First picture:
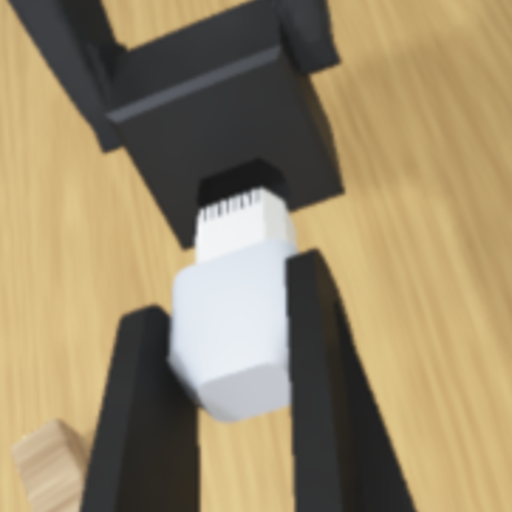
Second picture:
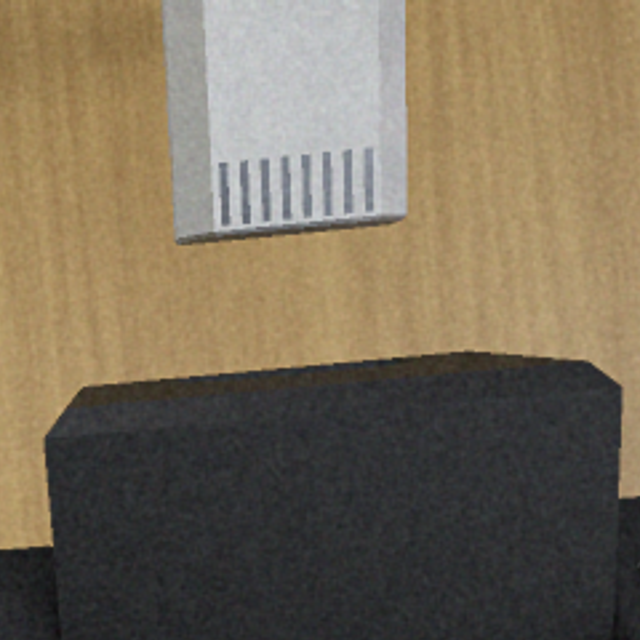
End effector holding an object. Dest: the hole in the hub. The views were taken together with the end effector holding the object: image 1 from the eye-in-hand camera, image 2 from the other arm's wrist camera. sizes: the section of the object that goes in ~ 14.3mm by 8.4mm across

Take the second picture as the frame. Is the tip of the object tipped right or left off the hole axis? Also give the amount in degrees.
0.0°
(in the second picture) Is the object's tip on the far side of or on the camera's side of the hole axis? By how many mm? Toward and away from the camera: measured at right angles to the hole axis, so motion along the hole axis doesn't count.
0 mm
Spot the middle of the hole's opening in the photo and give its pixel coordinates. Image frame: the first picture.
(240, 190)
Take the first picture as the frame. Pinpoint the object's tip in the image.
(241, 219)
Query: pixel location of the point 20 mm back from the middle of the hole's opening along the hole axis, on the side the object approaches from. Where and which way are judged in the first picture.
(243, 263)
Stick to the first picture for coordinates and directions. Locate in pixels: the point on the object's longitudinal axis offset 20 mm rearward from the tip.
(244, 299)
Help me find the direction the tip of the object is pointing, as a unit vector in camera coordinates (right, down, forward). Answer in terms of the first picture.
[0.03, -0.66, 0.75]
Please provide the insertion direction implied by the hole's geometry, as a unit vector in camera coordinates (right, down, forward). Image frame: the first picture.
[0.03, -0.66, 0.75]
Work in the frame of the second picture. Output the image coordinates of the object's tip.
(290, 231)
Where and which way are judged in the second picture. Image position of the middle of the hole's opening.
(294, 371)
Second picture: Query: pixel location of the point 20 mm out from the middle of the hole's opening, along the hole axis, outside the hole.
(283, 27)
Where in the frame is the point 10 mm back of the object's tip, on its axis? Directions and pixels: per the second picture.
(284, 55)
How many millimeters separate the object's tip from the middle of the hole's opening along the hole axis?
8 mm
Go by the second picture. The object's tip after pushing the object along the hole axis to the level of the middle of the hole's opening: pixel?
(294, 371)
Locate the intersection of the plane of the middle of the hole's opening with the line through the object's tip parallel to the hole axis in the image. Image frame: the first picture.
(240, 190)
